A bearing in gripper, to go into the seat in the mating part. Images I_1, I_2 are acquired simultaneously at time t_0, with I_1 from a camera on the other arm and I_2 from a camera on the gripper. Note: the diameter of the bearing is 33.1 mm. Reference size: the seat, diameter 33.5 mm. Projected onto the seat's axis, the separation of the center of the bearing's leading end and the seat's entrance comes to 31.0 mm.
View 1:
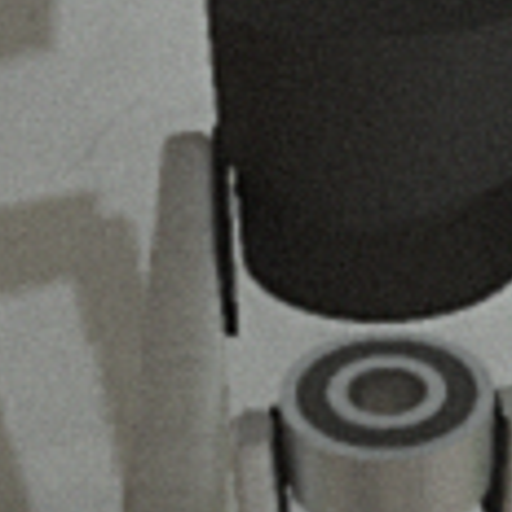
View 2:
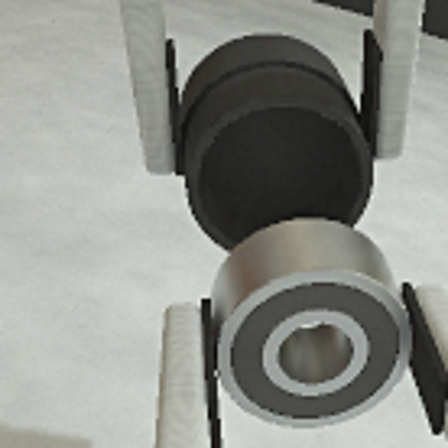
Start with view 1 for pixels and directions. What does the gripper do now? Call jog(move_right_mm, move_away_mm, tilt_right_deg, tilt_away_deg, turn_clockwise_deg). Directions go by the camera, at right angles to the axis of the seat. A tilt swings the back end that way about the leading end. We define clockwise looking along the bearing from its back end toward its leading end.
jog(0.3, -7.9, 0, 0, 0)
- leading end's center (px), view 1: x=386, y=390
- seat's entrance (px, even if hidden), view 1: x=385, y=244
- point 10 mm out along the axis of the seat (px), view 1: x=387, y=306
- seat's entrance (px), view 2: x=280, y=183
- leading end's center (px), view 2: x=303, y=299
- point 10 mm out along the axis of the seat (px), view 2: x=286, y=206
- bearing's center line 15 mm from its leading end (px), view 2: x=314, y=350
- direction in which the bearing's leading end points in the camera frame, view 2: [-0.10, -0.56, 0.82]
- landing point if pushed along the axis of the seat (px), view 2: x=284, y=217
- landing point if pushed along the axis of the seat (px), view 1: x=382, y=215

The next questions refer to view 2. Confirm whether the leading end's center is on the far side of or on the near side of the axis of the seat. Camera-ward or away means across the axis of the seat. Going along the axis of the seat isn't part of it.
far side

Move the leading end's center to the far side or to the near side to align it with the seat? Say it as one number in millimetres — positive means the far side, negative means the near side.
-7.9
